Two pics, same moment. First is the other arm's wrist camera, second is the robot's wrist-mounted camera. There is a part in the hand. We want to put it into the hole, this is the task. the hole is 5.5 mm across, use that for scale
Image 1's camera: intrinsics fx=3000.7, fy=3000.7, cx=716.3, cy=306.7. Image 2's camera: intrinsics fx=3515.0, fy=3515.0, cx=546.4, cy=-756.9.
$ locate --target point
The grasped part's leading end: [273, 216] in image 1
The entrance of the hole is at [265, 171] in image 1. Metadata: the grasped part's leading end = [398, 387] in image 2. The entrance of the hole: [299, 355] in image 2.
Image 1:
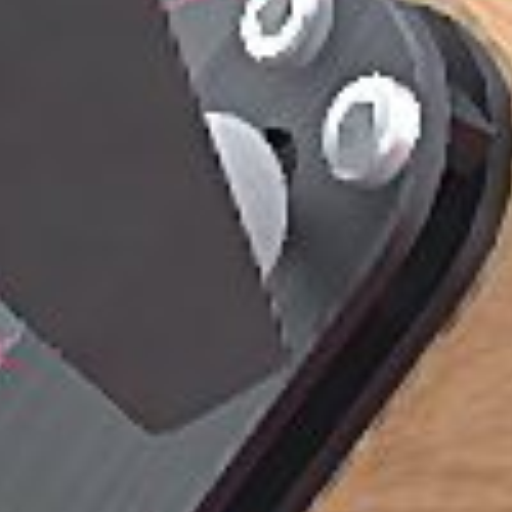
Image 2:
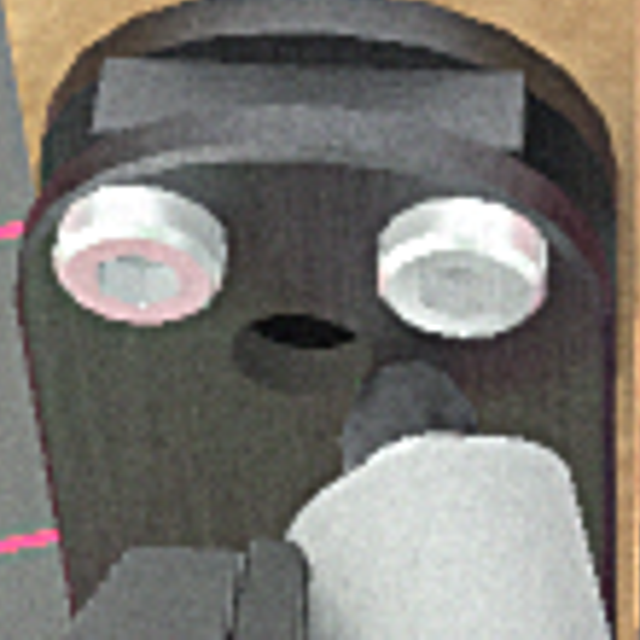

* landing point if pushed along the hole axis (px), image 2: [399, 372]

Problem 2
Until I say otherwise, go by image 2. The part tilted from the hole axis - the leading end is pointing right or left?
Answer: left

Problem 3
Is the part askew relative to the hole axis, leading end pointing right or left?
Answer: left
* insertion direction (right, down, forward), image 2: [0.05, -0.63, 0.78]
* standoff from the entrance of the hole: 1 mm
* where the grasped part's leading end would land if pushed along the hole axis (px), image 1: [282, 219]
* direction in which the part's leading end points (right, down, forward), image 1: [0.52, 0.03, 0.85]

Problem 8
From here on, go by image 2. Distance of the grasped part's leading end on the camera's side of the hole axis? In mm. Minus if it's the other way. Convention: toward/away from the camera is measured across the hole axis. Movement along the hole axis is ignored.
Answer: 0

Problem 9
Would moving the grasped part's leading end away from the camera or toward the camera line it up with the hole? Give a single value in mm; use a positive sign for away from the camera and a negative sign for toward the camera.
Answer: 0

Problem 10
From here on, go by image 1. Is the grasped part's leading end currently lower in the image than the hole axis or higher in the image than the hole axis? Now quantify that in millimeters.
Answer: 2 mm lower

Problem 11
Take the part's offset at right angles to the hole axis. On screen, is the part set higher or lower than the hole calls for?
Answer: lower

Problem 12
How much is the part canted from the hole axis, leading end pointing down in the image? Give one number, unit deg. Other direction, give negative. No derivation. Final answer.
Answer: -10

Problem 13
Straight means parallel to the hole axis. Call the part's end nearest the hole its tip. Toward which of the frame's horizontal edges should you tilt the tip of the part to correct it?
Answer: Toward the bottom edge
